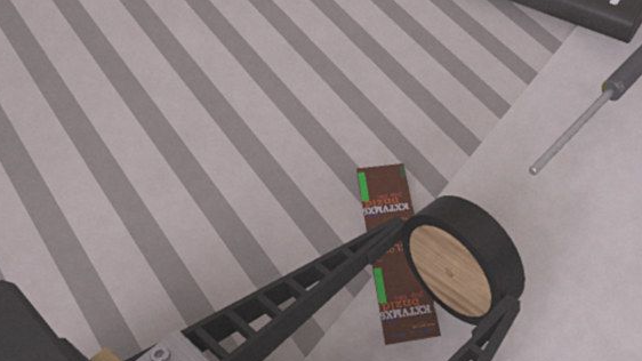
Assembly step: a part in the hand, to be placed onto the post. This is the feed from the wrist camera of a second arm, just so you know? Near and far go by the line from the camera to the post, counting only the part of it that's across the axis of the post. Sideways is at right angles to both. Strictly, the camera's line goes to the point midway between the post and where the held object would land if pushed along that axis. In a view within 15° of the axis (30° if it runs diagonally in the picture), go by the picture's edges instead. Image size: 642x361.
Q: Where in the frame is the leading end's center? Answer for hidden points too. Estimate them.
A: [475, 250]
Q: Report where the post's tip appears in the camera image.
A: [532, 171]
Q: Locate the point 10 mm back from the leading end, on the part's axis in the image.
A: [456, 266]
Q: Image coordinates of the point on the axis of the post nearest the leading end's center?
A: [471, 234]
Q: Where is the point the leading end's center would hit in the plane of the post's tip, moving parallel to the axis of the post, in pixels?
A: [534, 188]
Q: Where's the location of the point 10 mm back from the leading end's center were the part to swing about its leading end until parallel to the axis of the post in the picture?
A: [458, 269]
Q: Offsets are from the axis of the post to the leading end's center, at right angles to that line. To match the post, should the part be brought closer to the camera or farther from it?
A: Closer
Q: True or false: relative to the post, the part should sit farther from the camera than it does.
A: False
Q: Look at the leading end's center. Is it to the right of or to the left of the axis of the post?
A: right
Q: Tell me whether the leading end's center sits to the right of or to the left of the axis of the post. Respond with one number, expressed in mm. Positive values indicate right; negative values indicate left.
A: 5
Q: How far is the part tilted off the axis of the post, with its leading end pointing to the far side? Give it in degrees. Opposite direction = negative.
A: 2
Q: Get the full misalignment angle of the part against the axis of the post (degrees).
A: 6 deg
